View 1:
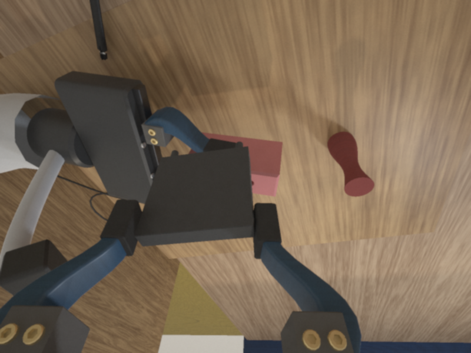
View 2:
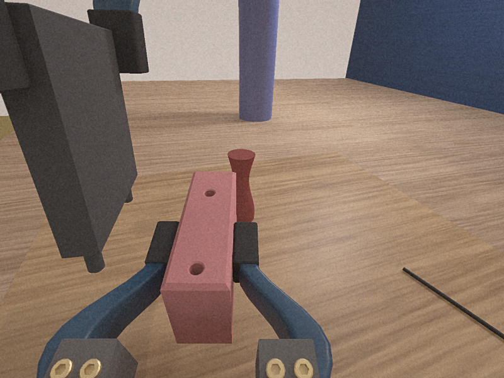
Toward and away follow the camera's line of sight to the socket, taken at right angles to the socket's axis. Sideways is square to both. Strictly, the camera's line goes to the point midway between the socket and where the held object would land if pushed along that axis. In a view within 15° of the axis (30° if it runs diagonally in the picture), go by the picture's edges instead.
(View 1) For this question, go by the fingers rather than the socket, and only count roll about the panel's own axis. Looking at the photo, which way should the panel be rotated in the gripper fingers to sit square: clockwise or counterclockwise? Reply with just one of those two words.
clockwise

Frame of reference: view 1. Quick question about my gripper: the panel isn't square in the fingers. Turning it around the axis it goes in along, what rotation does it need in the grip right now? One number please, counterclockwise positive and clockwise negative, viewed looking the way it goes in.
-11°

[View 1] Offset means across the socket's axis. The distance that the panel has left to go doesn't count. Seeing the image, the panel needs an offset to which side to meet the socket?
The right

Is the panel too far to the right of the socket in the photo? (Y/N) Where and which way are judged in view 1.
N

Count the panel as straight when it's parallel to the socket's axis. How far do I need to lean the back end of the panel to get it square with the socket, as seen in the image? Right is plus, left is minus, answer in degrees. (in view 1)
-10°

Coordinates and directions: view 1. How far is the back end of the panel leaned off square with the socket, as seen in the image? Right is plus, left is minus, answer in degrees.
10°

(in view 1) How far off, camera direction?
29 mm too close to the camera.

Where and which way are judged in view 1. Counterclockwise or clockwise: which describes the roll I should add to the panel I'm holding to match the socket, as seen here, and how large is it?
Clockwise, 10°.
